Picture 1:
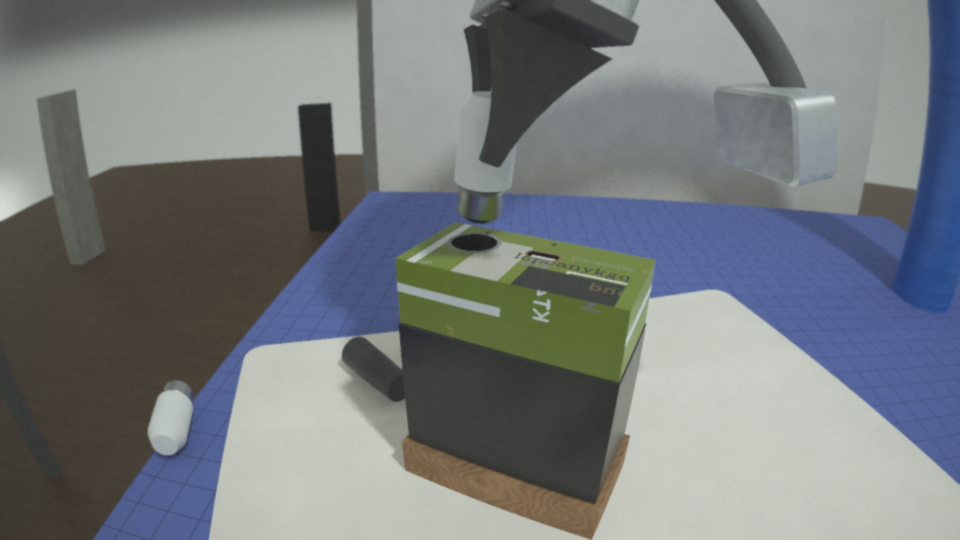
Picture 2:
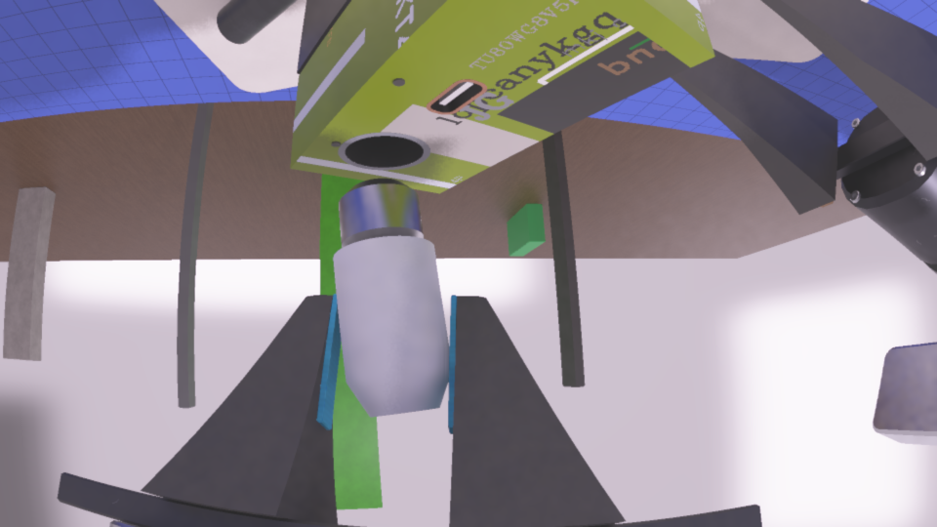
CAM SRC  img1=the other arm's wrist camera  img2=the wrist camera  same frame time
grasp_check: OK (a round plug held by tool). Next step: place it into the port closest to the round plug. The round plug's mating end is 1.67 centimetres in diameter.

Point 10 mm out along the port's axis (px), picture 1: (474, 216)
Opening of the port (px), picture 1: (474, 242)

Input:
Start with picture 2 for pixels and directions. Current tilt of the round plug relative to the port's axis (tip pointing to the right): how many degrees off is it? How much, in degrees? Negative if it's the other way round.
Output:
-5

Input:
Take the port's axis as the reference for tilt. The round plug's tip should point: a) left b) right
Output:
b
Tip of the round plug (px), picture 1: (479, 216)
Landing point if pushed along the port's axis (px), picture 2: (377, 149)

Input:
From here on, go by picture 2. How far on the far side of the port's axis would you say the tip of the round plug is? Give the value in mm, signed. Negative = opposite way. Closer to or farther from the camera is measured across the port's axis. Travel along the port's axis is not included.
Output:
-1.7
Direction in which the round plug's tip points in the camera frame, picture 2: [-0.16, -0.95, 0.26]
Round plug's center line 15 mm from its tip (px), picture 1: (483, 178)
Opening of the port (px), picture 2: (384, 152)
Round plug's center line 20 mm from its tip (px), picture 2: (387, 283)

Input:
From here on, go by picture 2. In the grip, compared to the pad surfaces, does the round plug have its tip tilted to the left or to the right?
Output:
Left
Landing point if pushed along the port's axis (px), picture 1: (479, 240)

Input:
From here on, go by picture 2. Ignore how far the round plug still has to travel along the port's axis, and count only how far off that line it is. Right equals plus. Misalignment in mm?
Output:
-1.4 mm

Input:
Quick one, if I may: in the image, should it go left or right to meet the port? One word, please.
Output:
right
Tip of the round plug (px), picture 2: (377, 190)

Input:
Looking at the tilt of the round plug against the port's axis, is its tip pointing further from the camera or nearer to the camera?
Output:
Further

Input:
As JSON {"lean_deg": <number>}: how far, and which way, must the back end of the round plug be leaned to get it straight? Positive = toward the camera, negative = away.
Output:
{"lean_deg": -5}
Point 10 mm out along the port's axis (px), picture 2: (384, 195)
